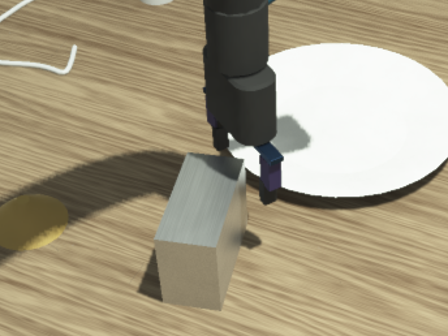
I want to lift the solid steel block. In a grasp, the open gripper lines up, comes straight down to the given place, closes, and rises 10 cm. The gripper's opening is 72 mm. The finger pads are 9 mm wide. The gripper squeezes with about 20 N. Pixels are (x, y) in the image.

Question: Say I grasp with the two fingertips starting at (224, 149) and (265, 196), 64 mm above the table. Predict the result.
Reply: It slips out of the fingers as they lift.
